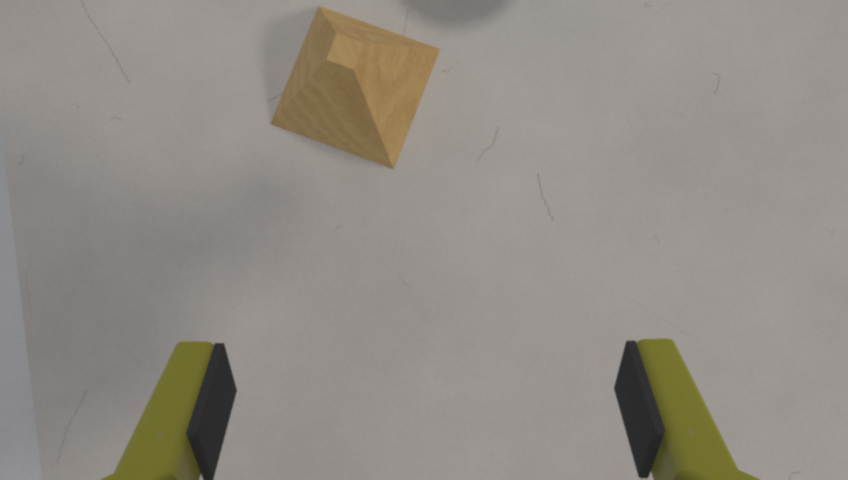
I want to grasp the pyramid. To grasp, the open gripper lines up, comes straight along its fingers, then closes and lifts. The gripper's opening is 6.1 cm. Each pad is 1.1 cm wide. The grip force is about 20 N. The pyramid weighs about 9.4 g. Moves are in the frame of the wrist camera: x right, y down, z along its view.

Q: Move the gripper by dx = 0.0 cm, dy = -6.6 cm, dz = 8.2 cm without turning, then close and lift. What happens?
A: A finger hits the pyramid on the way in.
